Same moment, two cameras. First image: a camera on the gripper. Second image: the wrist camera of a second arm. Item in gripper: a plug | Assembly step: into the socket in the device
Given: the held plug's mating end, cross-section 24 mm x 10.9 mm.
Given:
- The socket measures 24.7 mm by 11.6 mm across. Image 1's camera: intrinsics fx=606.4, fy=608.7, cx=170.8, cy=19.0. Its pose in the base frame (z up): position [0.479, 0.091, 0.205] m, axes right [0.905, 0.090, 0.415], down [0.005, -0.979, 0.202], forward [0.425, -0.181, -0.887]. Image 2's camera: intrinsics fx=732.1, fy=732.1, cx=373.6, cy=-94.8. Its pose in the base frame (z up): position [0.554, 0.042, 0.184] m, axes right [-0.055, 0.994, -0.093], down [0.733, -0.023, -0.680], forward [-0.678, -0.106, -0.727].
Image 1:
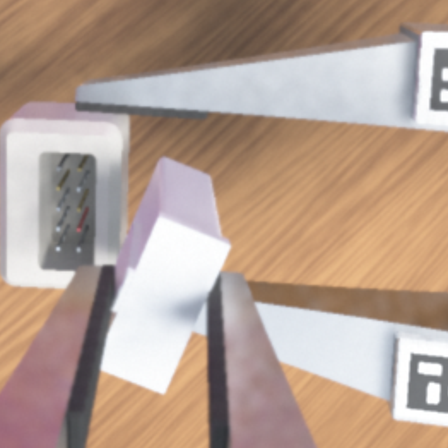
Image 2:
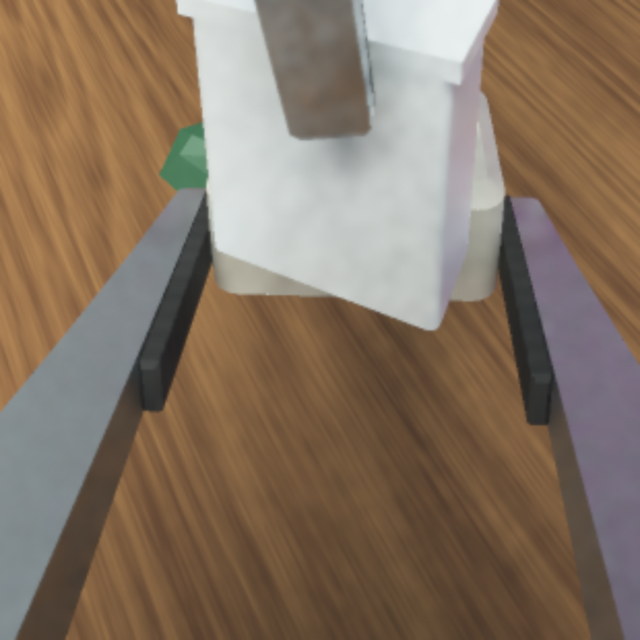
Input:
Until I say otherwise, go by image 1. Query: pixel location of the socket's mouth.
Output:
[66, 212]
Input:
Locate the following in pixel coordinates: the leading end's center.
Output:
[163, 219]
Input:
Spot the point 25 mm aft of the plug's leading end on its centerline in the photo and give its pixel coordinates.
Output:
[161, 289]
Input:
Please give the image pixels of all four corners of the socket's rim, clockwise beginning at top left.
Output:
[38, 151], [96, 153], [94, 272], [37, 269]
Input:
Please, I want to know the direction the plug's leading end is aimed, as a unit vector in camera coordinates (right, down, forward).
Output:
[-0.01, -0.11, 0.99]
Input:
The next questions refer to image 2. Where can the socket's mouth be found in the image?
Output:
[354, 132]
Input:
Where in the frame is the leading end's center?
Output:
[341, 248]
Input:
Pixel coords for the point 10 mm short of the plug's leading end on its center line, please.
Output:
[340, 171]
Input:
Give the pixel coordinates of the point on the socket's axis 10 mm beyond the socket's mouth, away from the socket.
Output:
[354, 64]
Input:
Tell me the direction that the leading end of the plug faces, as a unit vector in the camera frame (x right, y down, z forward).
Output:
[-0.01, 0.92, 0.38]
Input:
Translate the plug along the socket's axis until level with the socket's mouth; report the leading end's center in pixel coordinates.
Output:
[341, 252]
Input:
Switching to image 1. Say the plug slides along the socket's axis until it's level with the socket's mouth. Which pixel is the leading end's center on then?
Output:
[163, 218]
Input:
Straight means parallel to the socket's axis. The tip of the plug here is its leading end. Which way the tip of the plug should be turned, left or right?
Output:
It should be turned to the right.
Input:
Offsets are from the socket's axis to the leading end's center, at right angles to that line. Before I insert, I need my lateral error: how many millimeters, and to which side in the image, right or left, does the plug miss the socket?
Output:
19 mm, right
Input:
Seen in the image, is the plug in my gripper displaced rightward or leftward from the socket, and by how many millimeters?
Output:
Rightward, 19 mm
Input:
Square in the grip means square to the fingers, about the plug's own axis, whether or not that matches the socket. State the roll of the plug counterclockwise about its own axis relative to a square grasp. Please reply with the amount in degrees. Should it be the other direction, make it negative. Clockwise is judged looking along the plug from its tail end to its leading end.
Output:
-21
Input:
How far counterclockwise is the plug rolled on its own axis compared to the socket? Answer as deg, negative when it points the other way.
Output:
-21
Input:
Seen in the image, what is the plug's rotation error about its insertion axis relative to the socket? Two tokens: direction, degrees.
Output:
clockwise 21
